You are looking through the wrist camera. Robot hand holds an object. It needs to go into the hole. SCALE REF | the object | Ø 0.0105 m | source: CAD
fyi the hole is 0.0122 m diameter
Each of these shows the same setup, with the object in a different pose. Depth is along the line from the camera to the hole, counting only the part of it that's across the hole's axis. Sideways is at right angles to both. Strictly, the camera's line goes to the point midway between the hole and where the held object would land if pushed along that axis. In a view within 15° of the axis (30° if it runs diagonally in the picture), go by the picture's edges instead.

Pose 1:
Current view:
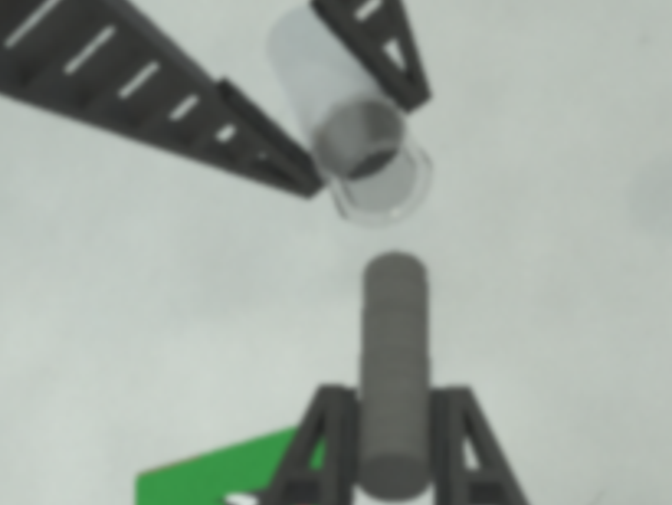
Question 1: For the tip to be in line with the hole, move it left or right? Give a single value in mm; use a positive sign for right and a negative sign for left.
5
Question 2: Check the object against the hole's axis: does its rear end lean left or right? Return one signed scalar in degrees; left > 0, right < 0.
17
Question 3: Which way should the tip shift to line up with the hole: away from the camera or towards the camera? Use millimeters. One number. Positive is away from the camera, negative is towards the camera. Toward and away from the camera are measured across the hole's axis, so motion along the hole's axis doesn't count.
-5
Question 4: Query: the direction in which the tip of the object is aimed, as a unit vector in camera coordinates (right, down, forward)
[0.01, -0.75, 0.66]

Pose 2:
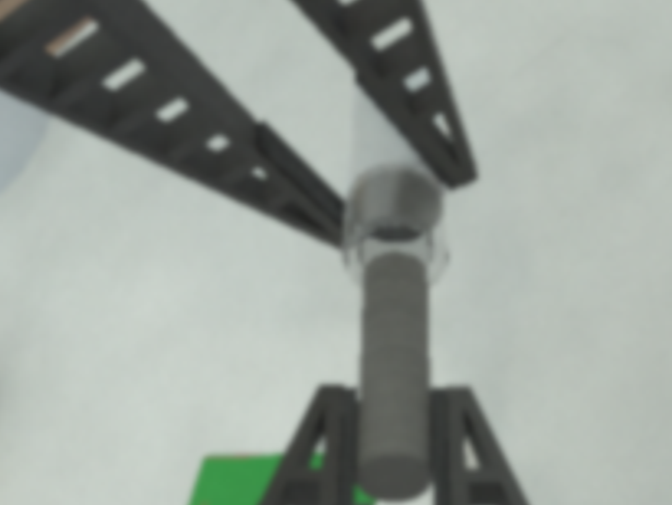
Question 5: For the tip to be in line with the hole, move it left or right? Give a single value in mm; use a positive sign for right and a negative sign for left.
0
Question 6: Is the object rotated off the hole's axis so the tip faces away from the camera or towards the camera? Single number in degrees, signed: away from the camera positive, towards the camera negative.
0
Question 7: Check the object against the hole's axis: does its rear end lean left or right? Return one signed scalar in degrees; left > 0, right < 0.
0
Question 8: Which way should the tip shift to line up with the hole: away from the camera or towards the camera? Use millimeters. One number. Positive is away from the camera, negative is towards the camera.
0
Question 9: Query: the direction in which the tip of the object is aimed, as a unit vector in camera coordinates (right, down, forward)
[0.01, -0.75, 0.66]

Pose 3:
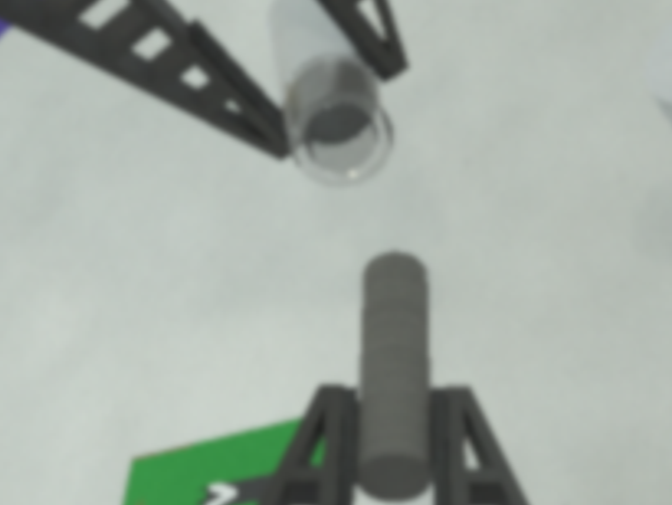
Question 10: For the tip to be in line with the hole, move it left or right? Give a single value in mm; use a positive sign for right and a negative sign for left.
-2
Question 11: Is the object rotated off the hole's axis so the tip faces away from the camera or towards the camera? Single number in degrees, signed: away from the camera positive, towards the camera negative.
-3
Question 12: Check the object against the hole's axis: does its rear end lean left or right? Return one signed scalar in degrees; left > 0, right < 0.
11
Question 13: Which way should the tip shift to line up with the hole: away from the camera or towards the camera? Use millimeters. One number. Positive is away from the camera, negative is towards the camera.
-14
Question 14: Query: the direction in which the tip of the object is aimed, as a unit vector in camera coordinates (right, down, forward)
[0.01, -0.75, 0.66]

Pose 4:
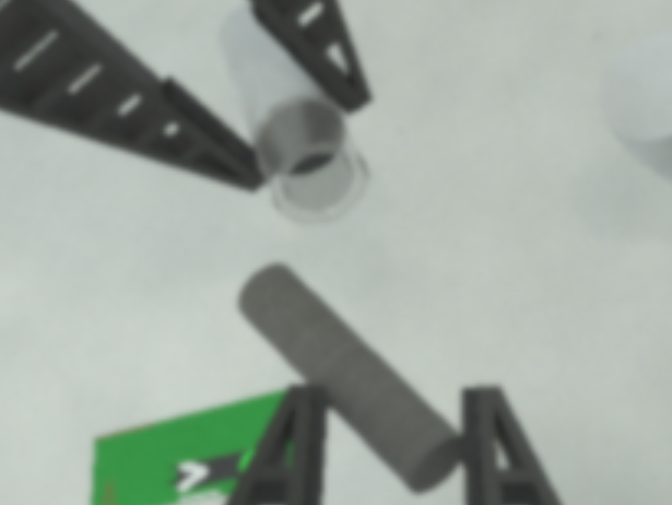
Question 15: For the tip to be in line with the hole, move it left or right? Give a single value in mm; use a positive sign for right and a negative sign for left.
14
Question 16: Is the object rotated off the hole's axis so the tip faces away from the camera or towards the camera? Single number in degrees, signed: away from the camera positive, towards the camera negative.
-8
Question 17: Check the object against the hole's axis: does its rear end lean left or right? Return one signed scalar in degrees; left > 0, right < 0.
-20
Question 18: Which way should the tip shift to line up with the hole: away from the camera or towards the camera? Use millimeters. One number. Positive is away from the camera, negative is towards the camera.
5
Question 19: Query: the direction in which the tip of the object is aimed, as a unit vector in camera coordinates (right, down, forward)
[-0.62, -0.64, 0.46]

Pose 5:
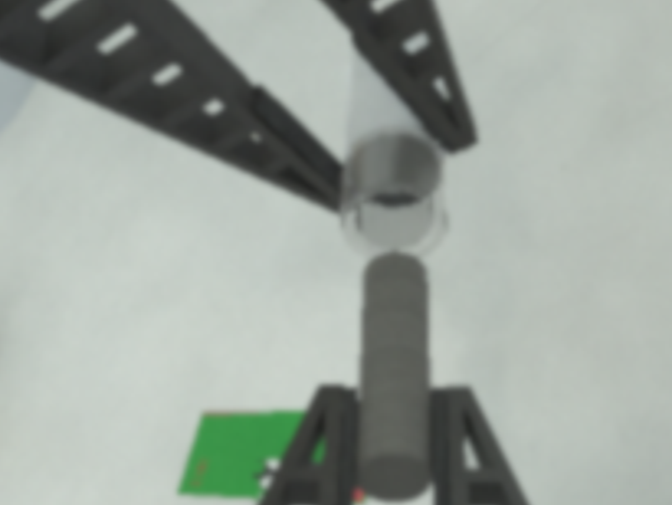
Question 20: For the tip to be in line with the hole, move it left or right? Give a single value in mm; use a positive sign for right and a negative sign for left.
0
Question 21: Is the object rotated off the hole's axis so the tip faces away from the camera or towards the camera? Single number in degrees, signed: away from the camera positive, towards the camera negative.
3
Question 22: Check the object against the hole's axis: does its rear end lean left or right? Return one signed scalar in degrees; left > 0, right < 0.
0
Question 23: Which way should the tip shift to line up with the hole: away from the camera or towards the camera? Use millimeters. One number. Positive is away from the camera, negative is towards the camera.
-4
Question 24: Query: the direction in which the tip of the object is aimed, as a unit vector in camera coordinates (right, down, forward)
[0.01, -0.75, 0.66]

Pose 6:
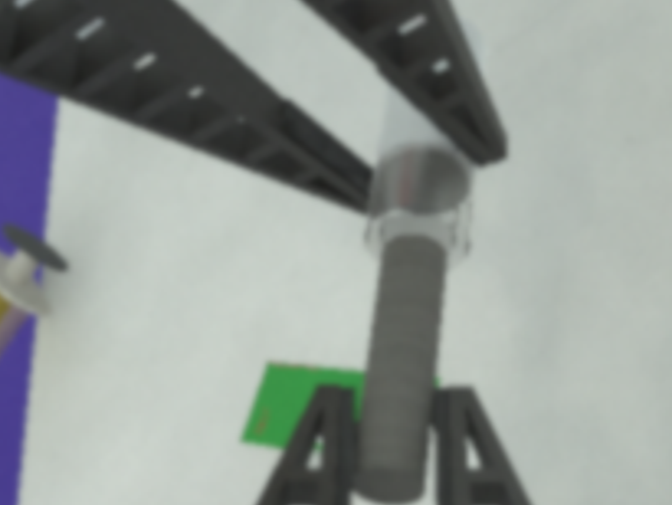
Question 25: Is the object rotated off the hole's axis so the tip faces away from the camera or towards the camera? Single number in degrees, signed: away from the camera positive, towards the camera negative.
0
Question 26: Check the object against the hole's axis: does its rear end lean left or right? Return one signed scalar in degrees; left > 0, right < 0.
0
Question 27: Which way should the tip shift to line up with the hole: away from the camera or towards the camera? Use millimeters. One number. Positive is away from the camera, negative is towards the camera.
4
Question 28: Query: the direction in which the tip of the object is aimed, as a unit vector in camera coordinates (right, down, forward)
[0.10, -0.84, 0.53]

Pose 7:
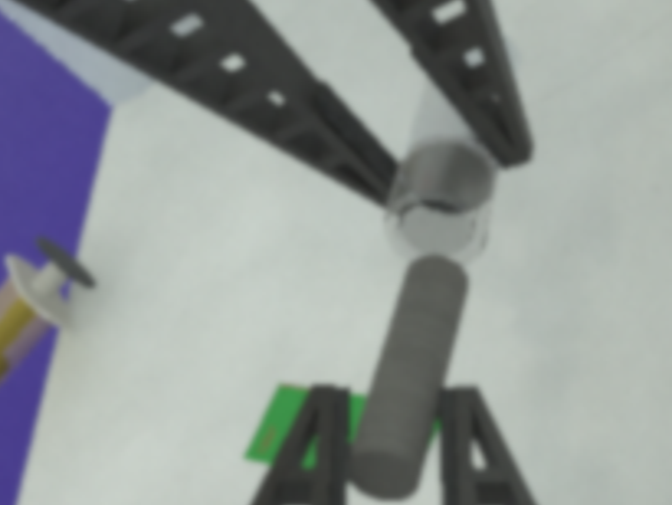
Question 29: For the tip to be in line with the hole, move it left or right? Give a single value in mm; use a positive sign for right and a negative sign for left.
-2
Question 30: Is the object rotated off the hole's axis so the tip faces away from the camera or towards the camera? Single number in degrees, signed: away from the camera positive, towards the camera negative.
4
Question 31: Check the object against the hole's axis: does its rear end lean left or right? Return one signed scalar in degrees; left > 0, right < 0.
2
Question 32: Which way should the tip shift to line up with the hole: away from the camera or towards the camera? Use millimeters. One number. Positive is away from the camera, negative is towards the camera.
-1
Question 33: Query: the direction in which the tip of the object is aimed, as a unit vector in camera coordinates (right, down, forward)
[0.21, -0.73, 0.65]

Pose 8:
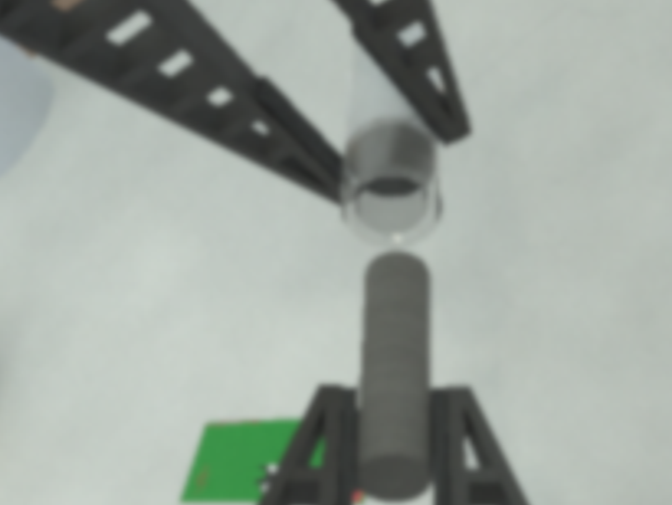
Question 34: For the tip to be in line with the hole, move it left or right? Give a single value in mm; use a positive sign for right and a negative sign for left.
-1
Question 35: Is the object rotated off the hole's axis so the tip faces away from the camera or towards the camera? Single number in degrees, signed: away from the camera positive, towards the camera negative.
0
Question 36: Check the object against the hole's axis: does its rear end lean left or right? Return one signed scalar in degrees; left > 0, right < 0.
1
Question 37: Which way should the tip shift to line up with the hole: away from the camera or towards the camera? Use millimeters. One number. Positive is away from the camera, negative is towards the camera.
-1
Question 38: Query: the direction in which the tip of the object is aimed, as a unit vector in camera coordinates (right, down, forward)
[0.02, -0.75, 0.66]
